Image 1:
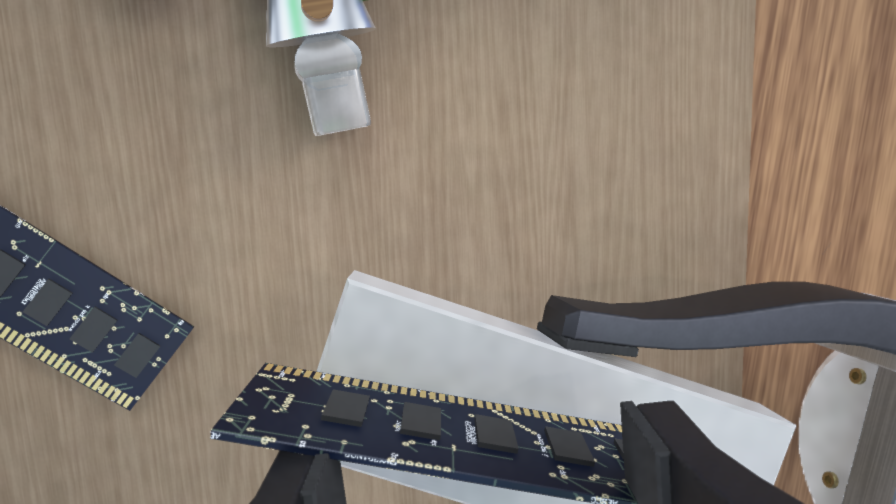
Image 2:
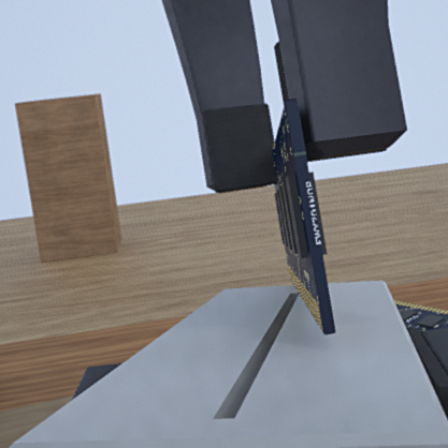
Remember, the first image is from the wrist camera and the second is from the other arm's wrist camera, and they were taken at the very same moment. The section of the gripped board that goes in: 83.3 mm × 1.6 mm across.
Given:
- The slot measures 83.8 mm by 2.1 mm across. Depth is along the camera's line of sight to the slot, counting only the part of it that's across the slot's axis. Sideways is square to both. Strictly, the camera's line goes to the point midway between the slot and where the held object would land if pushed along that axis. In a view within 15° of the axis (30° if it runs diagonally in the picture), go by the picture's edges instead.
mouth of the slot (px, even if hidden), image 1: (567, 448)
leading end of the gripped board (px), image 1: (461, 400)
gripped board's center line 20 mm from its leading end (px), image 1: (465, 445)
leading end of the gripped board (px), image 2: (305, 297)
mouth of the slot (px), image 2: (273, 330)
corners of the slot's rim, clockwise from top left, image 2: (289, 294), (299, 293), (237, 413), (215, 413)
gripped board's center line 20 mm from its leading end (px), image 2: (288, 195)
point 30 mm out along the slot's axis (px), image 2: (260, 137)
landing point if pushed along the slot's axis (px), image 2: (305, 303)
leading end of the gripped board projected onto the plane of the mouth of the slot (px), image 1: (461, 398)
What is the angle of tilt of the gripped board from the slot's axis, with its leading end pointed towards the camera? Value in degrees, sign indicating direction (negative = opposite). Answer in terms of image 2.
+1
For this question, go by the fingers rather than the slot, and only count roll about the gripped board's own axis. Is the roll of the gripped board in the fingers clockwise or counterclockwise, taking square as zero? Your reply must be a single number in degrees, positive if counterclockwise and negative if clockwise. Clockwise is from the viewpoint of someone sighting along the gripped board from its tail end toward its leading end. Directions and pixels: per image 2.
-17
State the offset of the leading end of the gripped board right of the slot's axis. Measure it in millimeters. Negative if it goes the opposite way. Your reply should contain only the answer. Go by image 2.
+6
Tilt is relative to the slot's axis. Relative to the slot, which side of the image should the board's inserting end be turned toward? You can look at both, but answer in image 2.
Left
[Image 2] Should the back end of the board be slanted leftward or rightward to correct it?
It should be slanted rightward.
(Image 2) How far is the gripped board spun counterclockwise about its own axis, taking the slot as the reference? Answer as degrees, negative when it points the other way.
+8
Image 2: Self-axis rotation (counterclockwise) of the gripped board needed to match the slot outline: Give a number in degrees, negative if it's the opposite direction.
-8
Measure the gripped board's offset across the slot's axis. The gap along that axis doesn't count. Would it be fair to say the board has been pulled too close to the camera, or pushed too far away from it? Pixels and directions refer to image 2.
pushed
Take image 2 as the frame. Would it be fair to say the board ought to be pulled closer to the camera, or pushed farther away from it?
pulled
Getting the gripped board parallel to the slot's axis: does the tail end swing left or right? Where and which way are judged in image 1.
right
